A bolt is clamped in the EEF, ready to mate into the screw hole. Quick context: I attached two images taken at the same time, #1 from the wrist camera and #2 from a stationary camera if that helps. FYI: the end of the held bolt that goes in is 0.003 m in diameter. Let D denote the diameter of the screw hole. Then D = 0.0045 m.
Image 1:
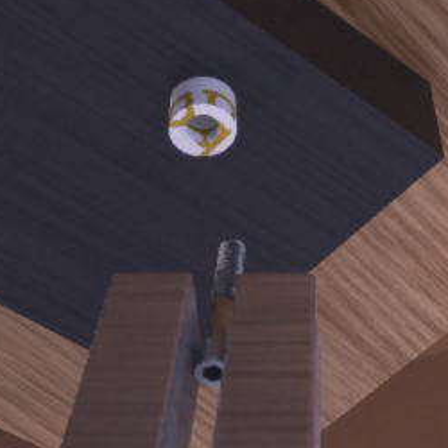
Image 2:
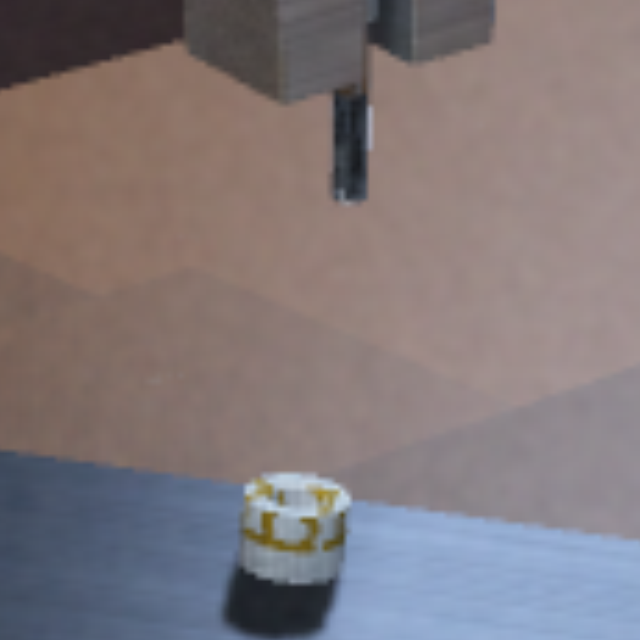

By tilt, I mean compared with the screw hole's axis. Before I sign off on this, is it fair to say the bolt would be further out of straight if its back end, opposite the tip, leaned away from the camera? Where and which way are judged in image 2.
No
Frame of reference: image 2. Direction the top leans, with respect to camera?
Toward the camera.
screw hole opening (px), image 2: (297, 495)
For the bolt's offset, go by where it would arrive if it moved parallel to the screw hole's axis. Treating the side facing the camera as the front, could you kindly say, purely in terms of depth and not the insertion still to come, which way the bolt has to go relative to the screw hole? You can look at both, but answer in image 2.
Toward the front
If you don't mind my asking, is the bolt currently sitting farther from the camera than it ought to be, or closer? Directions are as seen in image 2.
farther
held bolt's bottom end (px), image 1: (232, 248)
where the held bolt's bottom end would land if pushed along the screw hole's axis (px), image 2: (319, 478)
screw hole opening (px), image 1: (202, 130)
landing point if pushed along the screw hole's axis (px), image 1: (230, 116)
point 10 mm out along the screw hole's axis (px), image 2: (309, 381)
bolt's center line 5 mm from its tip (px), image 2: (350, 140)
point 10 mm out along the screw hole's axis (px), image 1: (202, 180)
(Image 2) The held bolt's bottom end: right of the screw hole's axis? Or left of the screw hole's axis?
right
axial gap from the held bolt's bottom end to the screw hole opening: 24.6 mm
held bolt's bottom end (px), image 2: (350, 197)
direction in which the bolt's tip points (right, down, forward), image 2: [-0.02, 0.95, 0.30]
